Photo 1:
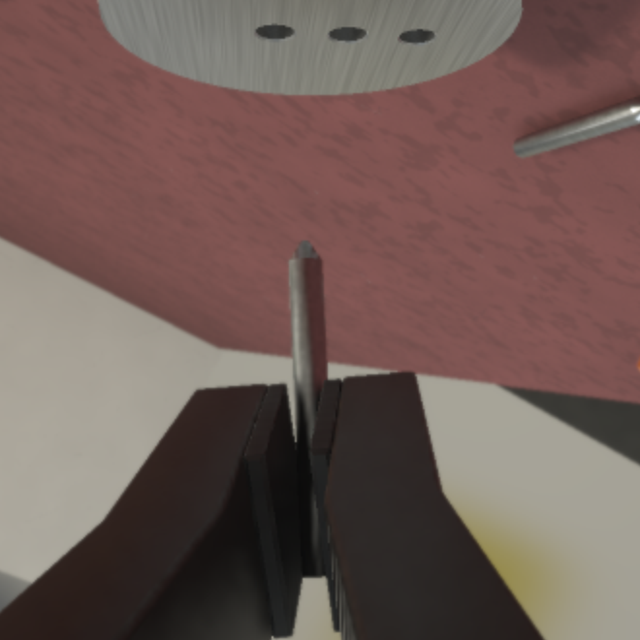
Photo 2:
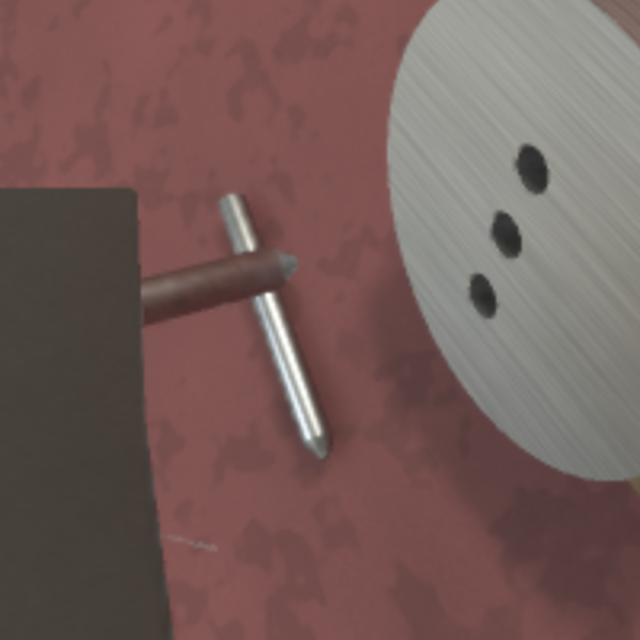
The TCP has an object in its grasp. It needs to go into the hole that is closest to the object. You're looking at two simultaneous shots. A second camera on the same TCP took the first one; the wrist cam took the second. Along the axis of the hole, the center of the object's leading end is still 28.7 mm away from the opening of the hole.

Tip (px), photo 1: (304, 241)
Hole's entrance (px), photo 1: (275, 33)
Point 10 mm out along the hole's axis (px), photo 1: (280, 106)
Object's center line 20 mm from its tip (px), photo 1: (311, 395)
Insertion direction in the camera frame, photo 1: [-0.08, -1.00, 0.05]
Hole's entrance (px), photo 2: (530, 170)
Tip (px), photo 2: (295, 262)
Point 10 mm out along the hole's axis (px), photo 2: (449, 190)
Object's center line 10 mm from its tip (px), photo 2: (203, 286)
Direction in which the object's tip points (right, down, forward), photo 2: [0.91, -0.20, 0.37]
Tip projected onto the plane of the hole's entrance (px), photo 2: (540, 199)
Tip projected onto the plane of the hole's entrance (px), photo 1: (289, 25)
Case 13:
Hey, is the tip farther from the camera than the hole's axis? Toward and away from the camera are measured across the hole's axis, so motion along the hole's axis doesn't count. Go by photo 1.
No
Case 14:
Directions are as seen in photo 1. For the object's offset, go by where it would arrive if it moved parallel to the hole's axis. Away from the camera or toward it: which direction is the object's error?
Toward the camera.
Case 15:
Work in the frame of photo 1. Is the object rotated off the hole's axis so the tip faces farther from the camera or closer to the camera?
Farther
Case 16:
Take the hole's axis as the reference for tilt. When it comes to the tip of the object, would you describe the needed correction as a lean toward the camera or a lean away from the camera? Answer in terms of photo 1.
Toward
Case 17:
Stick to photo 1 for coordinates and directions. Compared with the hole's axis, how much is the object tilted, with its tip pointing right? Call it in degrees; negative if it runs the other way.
+1
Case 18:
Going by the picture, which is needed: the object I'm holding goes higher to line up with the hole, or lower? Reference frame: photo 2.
higher
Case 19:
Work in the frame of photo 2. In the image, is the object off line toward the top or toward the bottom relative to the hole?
Toward the bottom
